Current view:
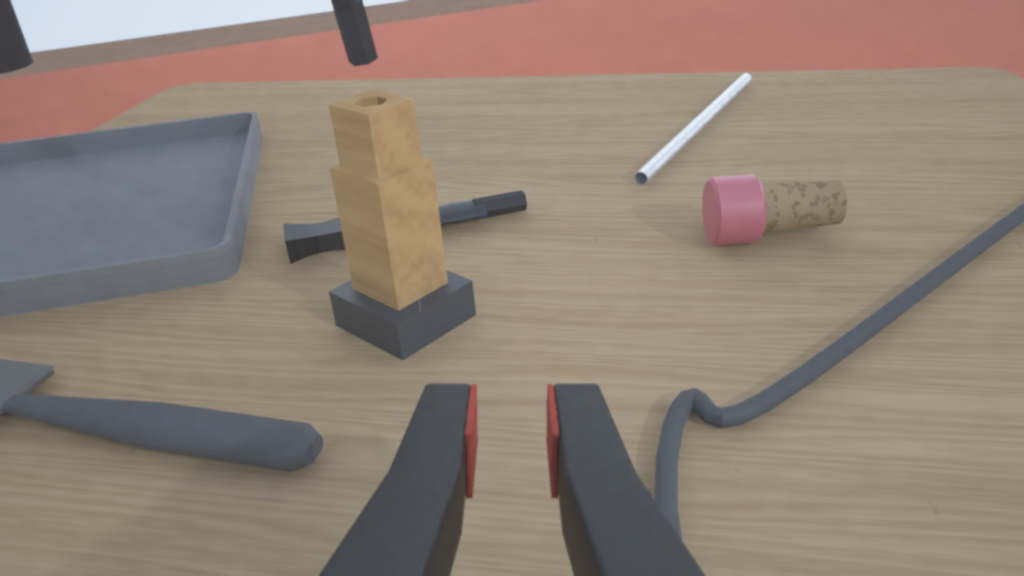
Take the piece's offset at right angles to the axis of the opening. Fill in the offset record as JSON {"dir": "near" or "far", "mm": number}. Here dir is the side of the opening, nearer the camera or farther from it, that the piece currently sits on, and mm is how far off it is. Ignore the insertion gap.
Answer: {"dir": "far", "mm": 3.0}
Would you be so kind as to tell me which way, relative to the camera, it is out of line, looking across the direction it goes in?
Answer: Away from the camera
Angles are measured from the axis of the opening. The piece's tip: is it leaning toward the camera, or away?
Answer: away
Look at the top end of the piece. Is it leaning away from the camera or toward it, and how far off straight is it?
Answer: Toward the camera, 5 degrees
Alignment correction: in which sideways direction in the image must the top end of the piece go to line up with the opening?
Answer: Right
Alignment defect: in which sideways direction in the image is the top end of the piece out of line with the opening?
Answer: Left
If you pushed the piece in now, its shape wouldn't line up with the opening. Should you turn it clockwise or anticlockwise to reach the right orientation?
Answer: Turn it anticlockwise.
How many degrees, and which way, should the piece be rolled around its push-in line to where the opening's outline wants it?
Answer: 20° counterclockwise.
